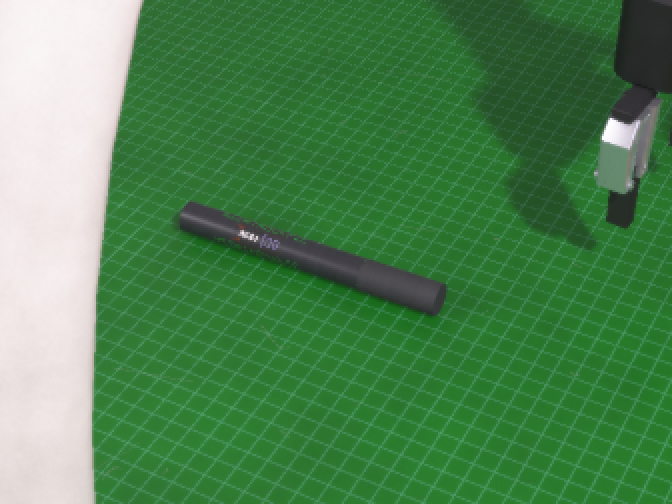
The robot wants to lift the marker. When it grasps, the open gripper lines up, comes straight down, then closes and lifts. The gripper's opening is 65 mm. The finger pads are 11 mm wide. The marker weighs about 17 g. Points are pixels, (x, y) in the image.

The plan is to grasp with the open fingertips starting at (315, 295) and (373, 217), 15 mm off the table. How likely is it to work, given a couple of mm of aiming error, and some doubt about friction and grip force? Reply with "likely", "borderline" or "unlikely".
unlikely
